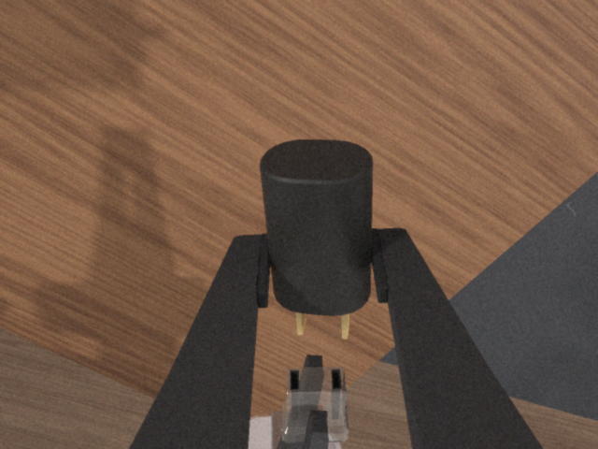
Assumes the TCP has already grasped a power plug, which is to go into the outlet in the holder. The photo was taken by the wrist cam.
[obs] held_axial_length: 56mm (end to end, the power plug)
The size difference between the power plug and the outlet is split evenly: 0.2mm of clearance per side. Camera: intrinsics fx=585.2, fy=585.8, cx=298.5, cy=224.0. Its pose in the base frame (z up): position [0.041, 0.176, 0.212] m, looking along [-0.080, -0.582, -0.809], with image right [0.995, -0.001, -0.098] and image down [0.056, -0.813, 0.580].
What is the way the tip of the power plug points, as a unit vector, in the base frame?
[0.06, -1.00, 0.00]
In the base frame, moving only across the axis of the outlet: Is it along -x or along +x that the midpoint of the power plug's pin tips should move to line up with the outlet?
-x
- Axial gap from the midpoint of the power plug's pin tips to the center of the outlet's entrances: 18.8 mm
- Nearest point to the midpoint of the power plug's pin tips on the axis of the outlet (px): [316, 335]
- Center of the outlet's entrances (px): [315, 379]
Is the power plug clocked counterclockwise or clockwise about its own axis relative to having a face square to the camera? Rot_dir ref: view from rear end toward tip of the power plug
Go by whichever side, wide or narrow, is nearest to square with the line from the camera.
Clockwise
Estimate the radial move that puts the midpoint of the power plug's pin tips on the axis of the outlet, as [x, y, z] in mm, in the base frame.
[-1.9, 0.0, 2.4]
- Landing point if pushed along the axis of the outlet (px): [322, 373]
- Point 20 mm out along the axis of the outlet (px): [316, 332]
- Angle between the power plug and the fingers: 90°
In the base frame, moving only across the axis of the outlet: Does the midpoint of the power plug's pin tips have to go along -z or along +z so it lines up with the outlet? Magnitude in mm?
+z, 2.4 mm
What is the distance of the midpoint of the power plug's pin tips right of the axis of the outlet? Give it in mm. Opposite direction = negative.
2.0
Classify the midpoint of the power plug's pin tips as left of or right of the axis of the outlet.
Right
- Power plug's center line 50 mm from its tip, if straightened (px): [328, 179]
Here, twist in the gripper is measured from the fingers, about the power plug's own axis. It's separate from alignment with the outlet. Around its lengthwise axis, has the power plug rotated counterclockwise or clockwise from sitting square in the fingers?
Clockwise
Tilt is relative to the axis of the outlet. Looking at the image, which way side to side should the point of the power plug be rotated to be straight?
Left
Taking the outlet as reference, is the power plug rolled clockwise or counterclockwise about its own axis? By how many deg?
Clockwise, 12°
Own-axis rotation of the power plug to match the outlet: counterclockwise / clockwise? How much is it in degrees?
Counterclockwise, 12°
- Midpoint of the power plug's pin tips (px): [323, 329]
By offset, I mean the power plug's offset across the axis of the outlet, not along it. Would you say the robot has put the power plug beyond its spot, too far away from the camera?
Yes
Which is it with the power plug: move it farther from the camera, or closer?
Move it closer to the camera, 2.3 mm.
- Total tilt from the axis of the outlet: 3°
